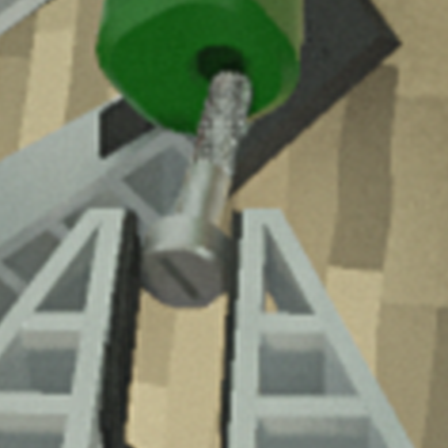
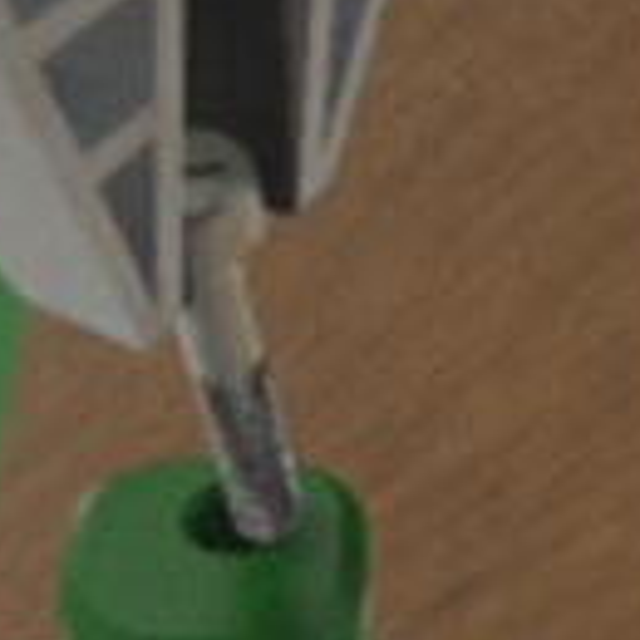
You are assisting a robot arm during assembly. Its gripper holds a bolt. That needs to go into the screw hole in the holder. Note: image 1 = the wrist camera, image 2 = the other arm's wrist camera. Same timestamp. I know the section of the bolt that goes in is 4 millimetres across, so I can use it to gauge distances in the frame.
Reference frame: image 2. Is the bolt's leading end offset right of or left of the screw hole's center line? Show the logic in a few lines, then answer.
Tip at (268,514), screw hole at (231,516)
Gap along the axis ≈ 0.4 mm
Pushed straight in, it lands at (268,519)
Its miss has a component of 36.8 px right
Scale that way ≈ 17.3 px/mm
Offset = 36.8 / 17.3 = 2.1 mm
Final answer: right
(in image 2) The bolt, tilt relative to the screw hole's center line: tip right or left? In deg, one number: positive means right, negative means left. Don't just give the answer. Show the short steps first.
Tip at (268,514)
20 mm back along its center line: (198,263)
If it were straight, that would be at (246,245)
The difference has a component of 49.7 px left
At about 19.93 px/mm, that's 49.7 / 19.93 = 2.5 mm
Its back end leans asin(2.5 / 20) = 7° that way, so its tip points right
Final answer: 7
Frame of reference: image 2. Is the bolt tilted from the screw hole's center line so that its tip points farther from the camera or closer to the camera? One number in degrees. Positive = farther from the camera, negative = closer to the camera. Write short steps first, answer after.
If it were straight, the bolt would be seen about 43° from end-on
It's seen about 41° from end-on
Its back end leans 43 - 41 = 2° closer to the camera, so its tip points farther from the camera
Final answer: 2
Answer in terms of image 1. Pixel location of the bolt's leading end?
(232,88)
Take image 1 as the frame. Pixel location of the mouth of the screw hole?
(220,69)
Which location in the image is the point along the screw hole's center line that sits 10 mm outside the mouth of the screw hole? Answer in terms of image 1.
(215,142)
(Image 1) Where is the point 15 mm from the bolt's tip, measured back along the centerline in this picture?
(204,191)
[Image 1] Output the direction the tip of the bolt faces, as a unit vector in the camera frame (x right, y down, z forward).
[0.12, -0.71, 0.70]
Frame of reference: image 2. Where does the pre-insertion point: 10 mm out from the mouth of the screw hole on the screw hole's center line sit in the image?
(218,391)
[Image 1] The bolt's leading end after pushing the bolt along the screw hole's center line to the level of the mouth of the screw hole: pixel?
(232,85)
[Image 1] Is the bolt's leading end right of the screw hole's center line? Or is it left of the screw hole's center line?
right
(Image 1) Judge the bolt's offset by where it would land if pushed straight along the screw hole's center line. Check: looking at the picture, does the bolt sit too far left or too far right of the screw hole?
Too far right
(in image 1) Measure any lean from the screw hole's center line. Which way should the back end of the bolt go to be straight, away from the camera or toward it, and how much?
Away from the camera, 3 degrees.
